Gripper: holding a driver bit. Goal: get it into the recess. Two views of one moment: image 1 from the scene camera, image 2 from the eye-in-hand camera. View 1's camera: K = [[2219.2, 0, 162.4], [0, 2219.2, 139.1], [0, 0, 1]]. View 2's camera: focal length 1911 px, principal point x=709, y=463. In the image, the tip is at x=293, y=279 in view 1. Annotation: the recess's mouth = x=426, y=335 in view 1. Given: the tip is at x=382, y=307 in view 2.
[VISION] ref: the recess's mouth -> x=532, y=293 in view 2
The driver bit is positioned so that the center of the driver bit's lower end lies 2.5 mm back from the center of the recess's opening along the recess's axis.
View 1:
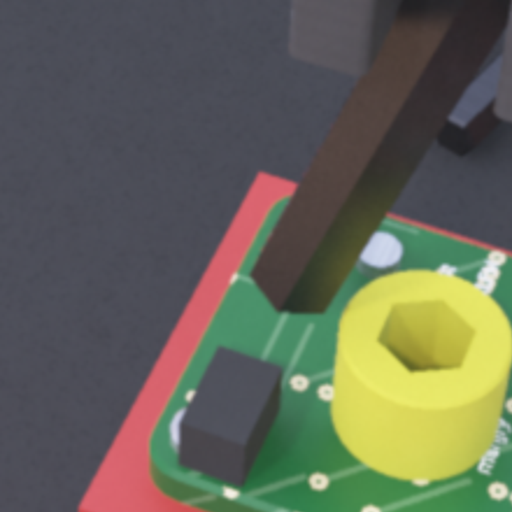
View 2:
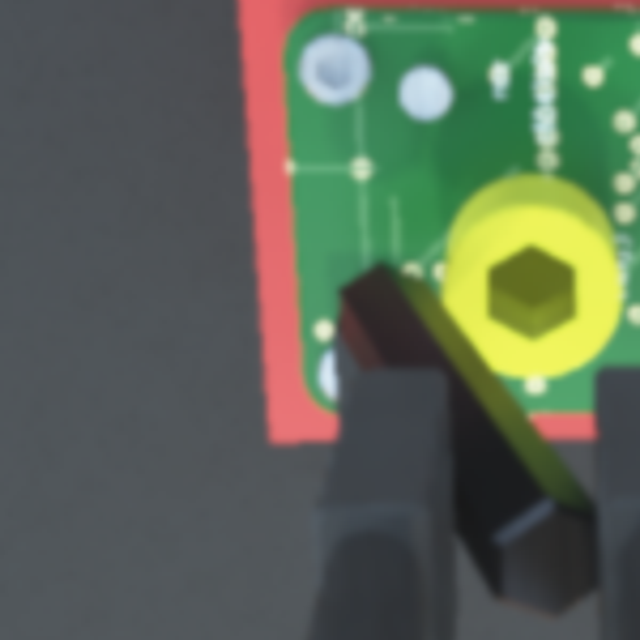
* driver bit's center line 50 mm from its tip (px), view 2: x=523, y=517

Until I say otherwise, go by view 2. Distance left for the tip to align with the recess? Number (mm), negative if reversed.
-14.3

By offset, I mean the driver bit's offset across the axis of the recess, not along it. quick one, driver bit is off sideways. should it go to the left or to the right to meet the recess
to the right

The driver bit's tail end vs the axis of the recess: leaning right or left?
right

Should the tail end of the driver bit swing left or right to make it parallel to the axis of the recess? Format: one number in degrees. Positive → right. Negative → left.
-16
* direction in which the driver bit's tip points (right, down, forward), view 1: [-0.25, 0.55, 0.80]
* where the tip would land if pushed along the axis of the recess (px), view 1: x=291, y=295

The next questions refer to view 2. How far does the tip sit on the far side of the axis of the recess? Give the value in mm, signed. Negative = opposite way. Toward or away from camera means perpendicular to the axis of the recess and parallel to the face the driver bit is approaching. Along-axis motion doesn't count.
2.8
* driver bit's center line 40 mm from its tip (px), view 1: x=426, y=56
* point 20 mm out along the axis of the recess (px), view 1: x=446, y=206
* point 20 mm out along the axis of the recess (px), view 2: x=531, y=357
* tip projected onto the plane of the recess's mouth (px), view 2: x=384, y=299

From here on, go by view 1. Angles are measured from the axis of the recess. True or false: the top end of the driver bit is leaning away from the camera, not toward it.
False

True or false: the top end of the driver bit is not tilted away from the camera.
True

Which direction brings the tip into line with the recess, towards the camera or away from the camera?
towards
